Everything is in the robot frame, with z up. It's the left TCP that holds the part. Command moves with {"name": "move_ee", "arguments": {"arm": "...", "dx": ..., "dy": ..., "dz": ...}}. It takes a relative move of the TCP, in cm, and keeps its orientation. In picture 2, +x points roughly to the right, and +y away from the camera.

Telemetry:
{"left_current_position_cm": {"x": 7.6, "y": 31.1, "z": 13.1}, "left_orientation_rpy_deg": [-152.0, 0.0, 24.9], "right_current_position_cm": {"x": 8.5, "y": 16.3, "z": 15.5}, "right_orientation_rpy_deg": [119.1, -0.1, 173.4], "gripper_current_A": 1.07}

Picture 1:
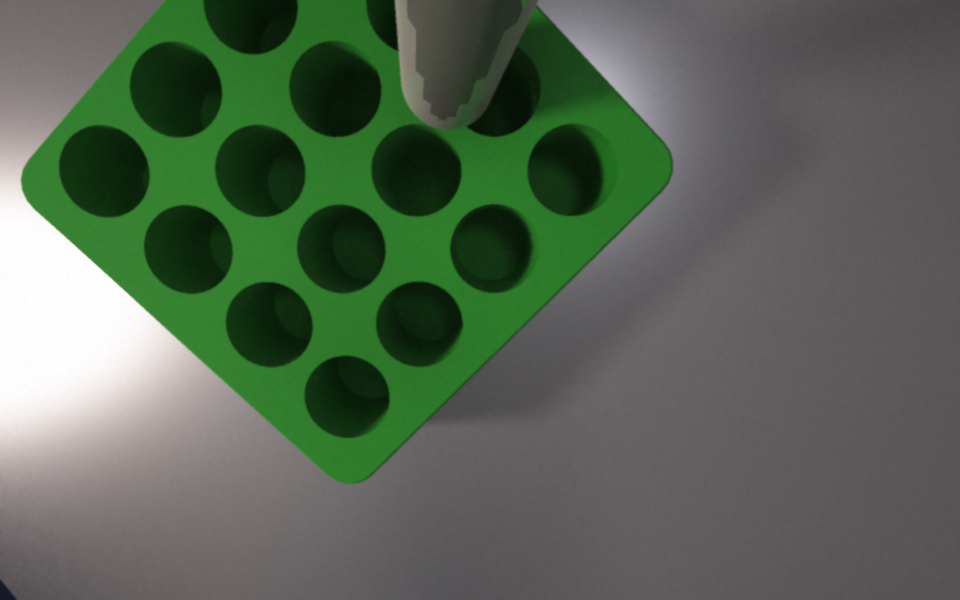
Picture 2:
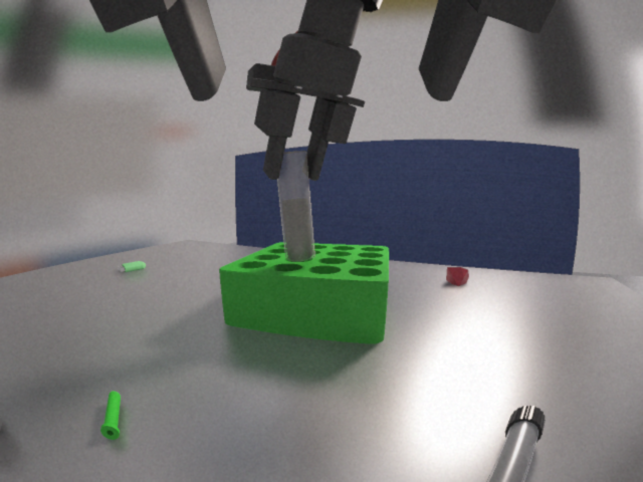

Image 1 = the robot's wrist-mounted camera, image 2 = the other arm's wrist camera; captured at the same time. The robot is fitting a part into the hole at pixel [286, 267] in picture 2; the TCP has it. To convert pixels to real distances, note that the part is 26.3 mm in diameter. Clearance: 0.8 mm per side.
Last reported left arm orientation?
[-152.0, 0.0, 24.9]
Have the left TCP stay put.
{"name": "move_ee", "arguments": {"arm": "left", "dx": 0.0, "dy": 0.0, "dz": 0.0}}
